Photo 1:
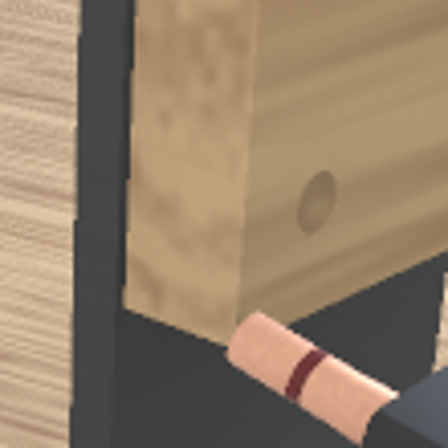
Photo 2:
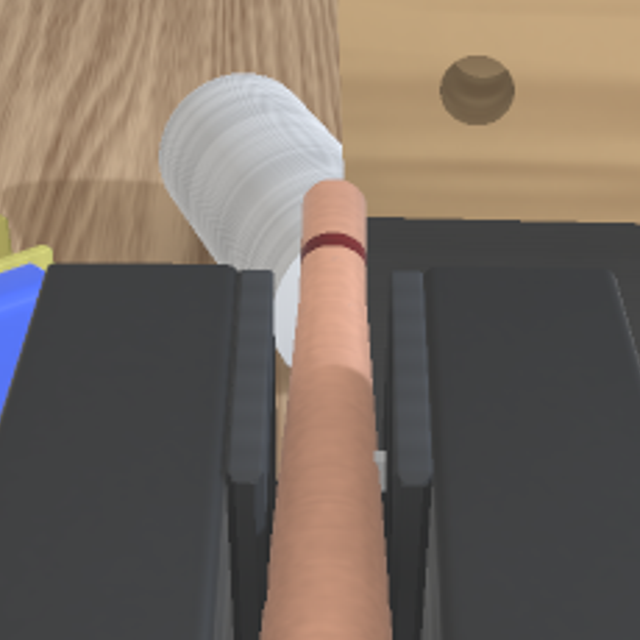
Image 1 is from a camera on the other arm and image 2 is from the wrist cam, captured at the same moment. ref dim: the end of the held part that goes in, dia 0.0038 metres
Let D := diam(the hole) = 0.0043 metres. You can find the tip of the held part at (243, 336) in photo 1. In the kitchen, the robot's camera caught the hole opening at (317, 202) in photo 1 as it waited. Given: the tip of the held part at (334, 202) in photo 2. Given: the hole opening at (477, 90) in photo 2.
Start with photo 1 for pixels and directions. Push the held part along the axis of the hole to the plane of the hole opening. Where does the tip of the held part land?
(231, 332)
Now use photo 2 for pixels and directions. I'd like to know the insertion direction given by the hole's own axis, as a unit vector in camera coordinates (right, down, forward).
[0.10, -0.56, 0.82]
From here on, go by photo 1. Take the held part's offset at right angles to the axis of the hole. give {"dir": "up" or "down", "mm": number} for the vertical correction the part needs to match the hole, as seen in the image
{"dir": "up", "mm": 9.9}
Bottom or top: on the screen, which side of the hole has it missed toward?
bottom
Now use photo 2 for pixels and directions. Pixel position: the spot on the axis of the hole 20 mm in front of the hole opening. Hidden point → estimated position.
(456, 247)
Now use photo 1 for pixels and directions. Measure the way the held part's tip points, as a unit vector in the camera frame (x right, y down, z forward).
[-0.75, -0.54, 0.38]
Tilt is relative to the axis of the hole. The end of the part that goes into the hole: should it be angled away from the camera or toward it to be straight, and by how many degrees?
Away from the camera, 12°
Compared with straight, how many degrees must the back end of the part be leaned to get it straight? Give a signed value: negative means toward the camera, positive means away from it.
-12°
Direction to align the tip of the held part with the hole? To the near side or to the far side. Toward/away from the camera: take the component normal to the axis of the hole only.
Far side
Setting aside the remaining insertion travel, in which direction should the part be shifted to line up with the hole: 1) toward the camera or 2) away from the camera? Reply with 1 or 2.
2
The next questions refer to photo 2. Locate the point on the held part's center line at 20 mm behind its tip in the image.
(329, 450)
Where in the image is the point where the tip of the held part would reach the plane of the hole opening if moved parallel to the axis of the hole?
(336, 194)
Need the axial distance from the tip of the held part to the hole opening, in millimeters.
1.0
